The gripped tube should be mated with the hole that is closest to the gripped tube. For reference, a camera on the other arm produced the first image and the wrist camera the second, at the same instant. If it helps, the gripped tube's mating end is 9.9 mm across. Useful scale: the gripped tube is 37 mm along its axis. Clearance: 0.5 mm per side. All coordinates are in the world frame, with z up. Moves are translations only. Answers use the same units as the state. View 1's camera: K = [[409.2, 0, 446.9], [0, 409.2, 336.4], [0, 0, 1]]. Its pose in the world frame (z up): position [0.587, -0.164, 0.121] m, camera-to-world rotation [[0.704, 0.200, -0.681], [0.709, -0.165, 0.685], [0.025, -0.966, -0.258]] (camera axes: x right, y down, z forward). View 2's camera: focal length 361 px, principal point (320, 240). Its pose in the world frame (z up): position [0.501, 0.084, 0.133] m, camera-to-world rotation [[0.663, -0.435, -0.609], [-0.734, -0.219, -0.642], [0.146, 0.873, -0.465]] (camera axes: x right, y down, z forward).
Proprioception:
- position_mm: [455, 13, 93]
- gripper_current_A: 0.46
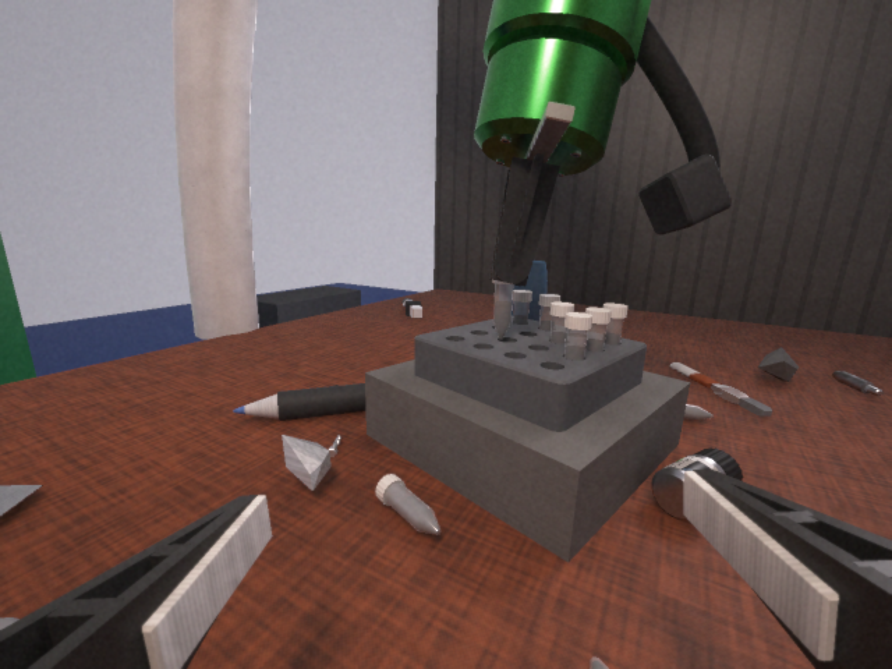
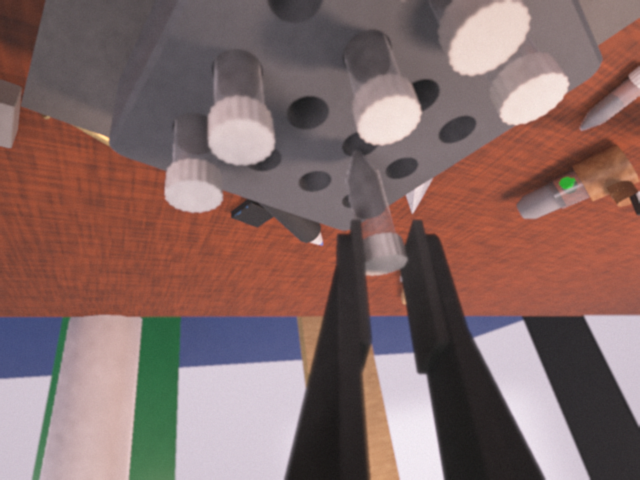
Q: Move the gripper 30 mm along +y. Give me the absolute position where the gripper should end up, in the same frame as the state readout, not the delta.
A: [455, 43, 93]
